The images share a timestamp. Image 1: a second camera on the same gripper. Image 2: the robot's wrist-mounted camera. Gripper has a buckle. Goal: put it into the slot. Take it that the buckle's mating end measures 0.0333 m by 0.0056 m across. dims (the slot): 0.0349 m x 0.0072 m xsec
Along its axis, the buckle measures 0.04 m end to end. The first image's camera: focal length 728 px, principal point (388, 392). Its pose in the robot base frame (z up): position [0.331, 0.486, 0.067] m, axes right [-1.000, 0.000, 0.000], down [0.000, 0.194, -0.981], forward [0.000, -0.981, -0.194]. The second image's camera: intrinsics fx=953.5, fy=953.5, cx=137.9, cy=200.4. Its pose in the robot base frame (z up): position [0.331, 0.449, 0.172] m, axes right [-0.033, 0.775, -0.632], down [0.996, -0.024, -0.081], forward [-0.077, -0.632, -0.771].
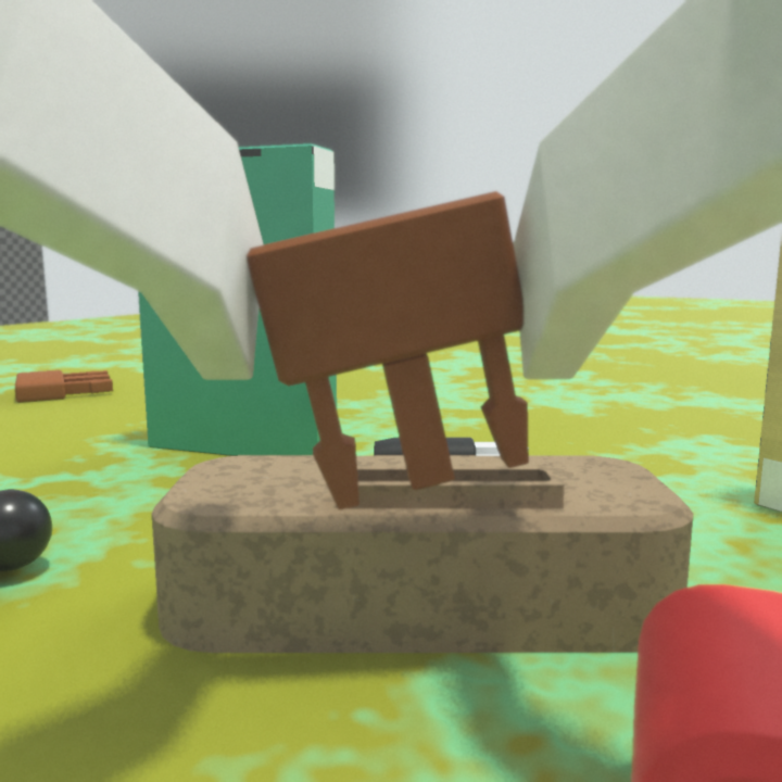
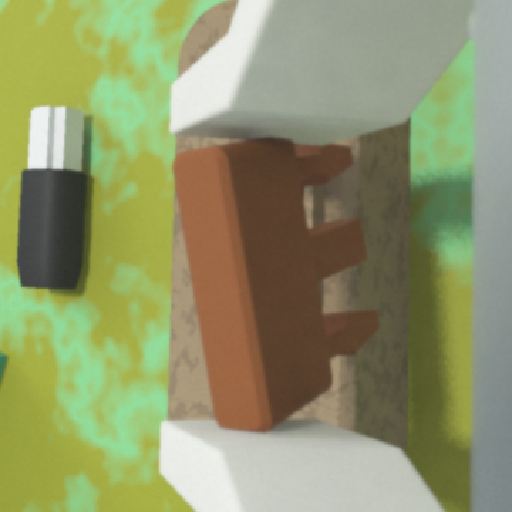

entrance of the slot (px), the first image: (449, 475)
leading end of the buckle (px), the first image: (431, 480)
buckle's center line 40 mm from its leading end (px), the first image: (373, 222)
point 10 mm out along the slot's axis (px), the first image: (450, 419)
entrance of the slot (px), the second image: (285, 217)
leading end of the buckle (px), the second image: (349, 239)
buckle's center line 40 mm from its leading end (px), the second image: (219, 293)
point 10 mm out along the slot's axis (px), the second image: (254, 213)
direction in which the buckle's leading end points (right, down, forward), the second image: [0.59, -0.14, 0.79]
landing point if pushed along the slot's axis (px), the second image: (359, 240)
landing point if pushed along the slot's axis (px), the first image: (431, 502)
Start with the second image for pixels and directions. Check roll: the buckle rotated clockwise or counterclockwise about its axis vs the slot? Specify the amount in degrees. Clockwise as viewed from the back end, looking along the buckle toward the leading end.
counterclockwise, 5°
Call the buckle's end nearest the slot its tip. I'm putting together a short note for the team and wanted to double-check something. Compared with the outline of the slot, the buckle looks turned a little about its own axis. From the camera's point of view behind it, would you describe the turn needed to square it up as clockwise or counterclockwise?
Clockwise
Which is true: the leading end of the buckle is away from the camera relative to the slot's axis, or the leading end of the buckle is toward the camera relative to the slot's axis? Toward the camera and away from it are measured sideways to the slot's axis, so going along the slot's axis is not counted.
toward
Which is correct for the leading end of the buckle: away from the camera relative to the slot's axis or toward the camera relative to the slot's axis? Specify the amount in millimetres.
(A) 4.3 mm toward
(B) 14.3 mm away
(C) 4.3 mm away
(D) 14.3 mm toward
D
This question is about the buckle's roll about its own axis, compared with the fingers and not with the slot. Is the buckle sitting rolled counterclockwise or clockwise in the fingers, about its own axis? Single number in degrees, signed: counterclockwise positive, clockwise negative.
5
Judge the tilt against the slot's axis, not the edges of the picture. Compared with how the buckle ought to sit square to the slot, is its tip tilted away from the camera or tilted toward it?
Away from the camera
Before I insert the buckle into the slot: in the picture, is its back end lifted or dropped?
Dropped
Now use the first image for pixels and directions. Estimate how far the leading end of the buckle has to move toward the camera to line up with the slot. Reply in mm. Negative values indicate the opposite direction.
-14.3
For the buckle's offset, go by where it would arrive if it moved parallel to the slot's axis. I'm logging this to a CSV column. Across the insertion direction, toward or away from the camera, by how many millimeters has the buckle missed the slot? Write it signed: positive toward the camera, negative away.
14.3
